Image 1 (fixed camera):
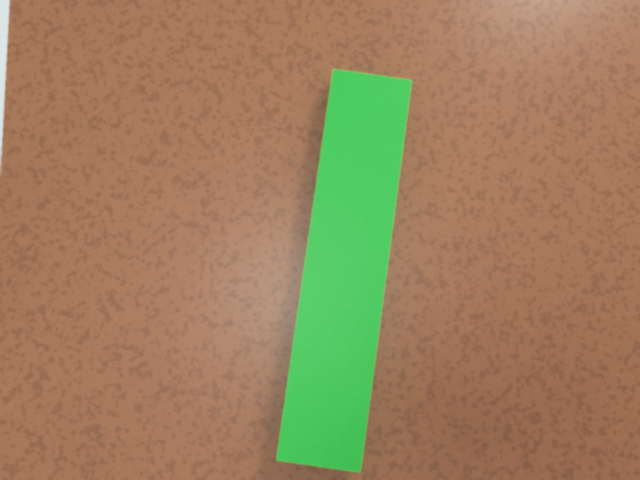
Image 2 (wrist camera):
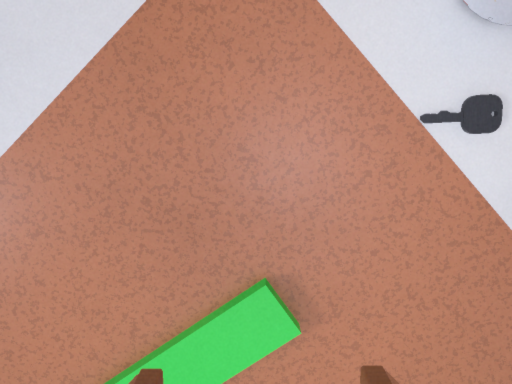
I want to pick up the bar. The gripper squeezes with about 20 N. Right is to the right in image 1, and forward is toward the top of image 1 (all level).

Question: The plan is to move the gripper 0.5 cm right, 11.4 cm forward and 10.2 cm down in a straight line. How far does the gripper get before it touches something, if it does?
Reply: About 14.3 cm
